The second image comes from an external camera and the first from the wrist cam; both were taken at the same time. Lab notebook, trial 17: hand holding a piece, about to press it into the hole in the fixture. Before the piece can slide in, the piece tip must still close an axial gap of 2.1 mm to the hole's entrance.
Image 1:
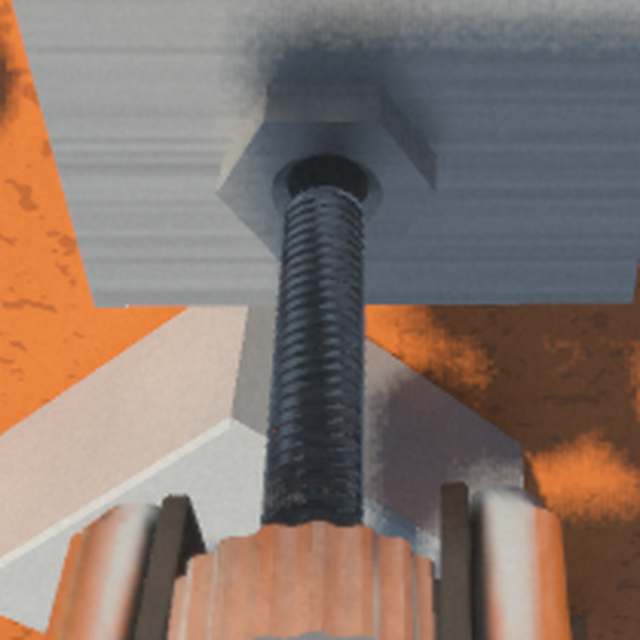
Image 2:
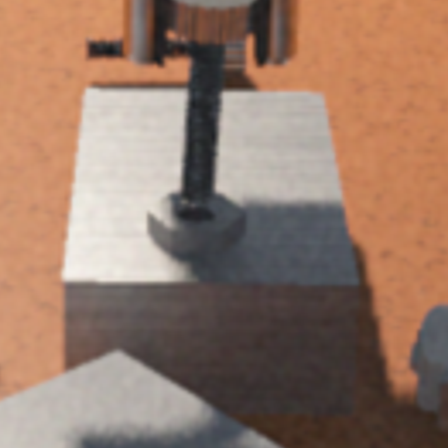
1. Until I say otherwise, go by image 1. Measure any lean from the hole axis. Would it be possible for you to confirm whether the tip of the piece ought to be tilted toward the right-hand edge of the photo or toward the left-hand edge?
It ought to be tilted toward the right-hand edge.
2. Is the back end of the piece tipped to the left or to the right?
right
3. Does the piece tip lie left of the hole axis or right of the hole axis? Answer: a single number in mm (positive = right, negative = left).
0.0
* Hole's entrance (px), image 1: [327, 194]
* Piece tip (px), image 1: [325, 213]
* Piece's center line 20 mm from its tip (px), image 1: [315, 441]
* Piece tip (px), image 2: [196, 198]
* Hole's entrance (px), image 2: [196, 210]
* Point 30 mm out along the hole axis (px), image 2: [200, 39]
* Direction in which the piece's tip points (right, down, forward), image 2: [-0.06, 0.95, 0.30]
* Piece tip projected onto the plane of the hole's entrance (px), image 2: [196, 210]
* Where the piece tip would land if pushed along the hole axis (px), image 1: [327, 194]
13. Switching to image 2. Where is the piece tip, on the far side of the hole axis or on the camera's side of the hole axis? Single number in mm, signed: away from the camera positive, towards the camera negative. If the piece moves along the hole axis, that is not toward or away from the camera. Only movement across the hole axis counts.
0.0
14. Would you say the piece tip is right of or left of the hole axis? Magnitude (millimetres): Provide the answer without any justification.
0.0 mm
